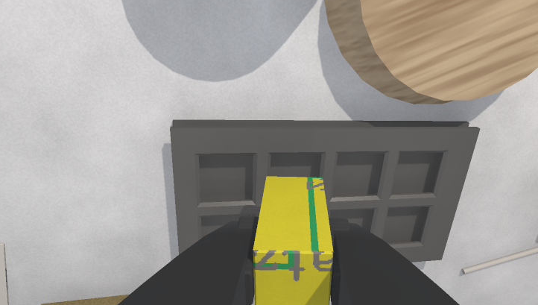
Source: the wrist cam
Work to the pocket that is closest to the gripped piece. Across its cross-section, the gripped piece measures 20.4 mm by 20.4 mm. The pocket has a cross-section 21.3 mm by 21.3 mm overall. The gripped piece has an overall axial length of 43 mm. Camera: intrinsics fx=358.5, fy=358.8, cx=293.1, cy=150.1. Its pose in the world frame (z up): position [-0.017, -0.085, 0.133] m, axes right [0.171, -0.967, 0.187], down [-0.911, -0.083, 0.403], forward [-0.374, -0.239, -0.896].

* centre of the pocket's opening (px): (295,178)
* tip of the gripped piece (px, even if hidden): (294,200)
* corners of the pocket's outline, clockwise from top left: (271,155), (322,155), (317,199), (269,201)
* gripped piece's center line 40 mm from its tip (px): (292,275)
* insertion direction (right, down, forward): [-0.19, -0.40, 0.90]
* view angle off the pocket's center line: 31°
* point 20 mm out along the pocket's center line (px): (305,204)
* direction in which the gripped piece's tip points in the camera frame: [0.01, -0.38, 0.93]
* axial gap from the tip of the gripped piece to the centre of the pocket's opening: 0.0171 m
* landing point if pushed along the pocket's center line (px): (286,179)
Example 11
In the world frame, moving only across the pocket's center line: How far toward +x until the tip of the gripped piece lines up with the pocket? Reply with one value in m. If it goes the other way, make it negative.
0.0005
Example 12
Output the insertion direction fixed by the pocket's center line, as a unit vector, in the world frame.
[0.00, 0.00, -1.00]
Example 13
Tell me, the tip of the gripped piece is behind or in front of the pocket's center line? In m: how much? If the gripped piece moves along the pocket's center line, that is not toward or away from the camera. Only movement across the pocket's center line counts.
in front, 0.0014 m
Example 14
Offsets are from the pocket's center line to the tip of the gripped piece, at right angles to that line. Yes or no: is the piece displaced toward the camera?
Yes
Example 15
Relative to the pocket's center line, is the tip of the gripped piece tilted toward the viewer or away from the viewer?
away
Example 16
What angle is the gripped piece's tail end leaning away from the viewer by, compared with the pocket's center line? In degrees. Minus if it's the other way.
-6
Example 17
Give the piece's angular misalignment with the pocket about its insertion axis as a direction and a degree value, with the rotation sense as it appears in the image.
anticlockwise 3 deg
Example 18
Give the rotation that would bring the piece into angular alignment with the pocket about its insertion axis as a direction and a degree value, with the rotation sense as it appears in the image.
clockwise 3 deg
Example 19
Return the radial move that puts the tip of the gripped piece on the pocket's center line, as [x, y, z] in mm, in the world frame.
[0.5, -3.8, 0.0]
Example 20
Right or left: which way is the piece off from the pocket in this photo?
It's off to the left.
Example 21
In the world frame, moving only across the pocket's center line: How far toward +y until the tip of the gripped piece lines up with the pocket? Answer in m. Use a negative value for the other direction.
-0.0038
